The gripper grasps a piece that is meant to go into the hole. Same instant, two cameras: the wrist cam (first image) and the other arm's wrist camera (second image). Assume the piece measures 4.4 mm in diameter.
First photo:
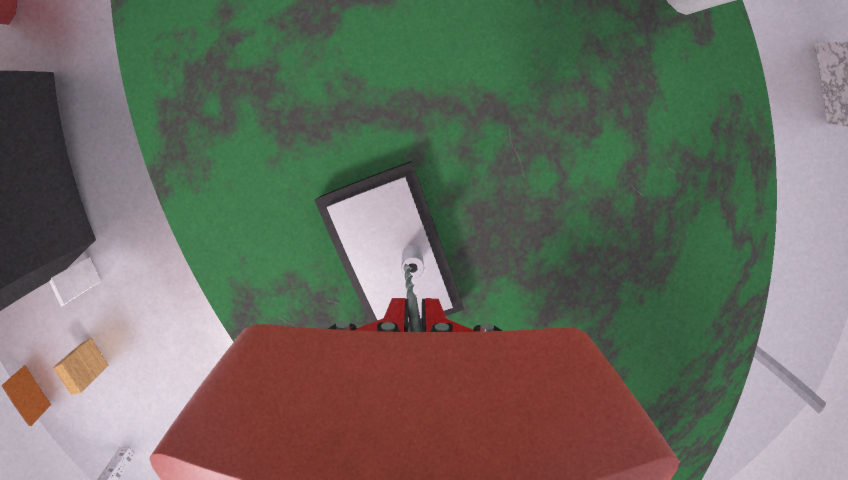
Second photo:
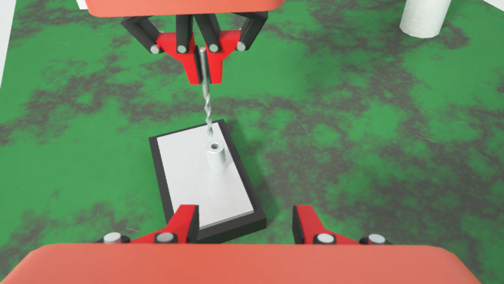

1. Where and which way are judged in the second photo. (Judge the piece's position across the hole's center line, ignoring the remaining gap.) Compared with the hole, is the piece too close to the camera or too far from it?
Too far
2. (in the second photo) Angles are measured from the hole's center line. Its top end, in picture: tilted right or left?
right
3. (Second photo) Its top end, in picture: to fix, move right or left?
left
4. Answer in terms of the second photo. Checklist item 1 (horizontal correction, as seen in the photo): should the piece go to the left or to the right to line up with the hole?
Right
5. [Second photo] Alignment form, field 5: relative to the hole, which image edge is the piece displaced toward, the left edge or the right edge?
Left edge
